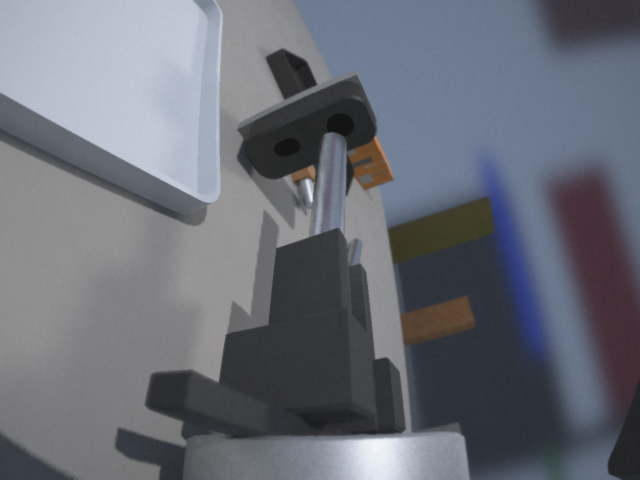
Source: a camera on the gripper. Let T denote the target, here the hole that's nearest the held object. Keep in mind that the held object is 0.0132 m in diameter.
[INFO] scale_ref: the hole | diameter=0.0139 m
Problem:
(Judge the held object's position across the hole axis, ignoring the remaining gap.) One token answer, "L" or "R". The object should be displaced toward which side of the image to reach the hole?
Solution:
R
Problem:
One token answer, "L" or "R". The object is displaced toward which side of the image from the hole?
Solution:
L
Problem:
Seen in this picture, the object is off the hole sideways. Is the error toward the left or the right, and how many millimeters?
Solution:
Toward the left, 4.5 mm
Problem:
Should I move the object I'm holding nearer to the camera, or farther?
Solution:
I should move it nearer.
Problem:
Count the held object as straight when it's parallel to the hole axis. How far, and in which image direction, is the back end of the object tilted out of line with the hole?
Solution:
5° to the left
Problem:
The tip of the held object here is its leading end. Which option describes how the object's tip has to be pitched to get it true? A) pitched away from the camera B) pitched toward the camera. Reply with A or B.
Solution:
A
